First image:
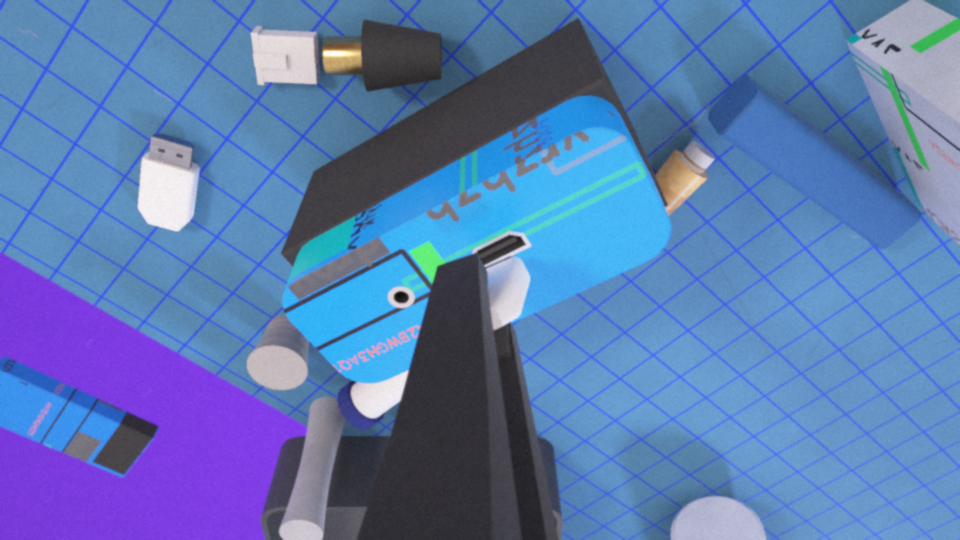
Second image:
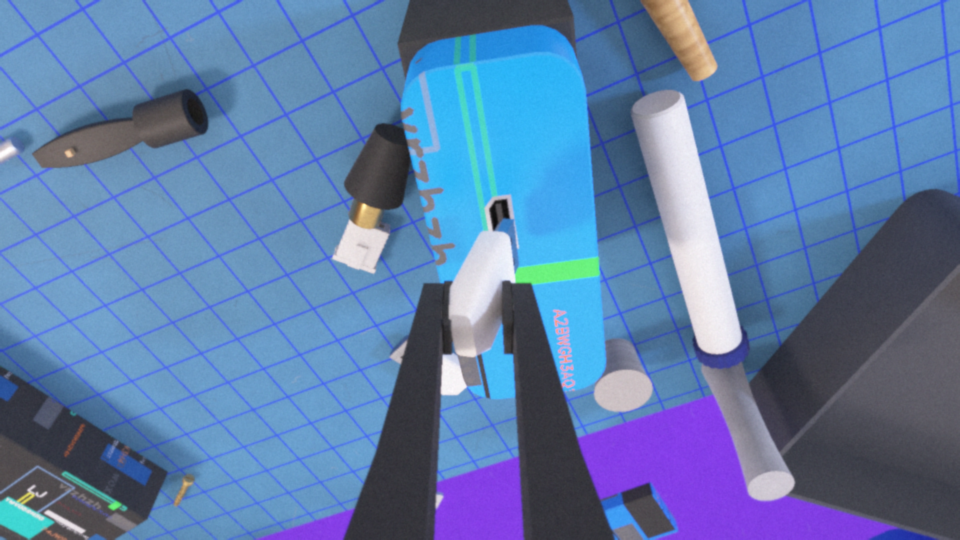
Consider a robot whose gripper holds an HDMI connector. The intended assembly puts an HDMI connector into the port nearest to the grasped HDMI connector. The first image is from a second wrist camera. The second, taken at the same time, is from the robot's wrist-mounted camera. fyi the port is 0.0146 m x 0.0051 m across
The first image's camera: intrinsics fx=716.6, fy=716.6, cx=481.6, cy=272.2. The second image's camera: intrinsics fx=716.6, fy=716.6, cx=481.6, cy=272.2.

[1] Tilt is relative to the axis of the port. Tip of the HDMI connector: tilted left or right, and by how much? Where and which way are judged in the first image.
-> Right by 9°
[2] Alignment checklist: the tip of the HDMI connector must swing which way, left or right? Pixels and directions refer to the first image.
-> left
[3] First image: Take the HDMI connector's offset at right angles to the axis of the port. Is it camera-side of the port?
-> No.
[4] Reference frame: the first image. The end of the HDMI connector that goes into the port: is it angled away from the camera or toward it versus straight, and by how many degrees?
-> Away from the camera, 16°
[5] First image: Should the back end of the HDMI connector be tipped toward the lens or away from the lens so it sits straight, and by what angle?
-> Away from the lens, 16°
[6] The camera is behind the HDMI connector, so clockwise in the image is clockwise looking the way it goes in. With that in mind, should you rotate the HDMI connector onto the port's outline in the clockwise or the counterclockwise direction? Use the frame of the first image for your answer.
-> Rotate it in the counterclockwise direction.
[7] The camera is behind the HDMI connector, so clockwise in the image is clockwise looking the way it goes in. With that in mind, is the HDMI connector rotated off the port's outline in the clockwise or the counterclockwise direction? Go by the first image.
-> It's rotated off in the clockwise direction.
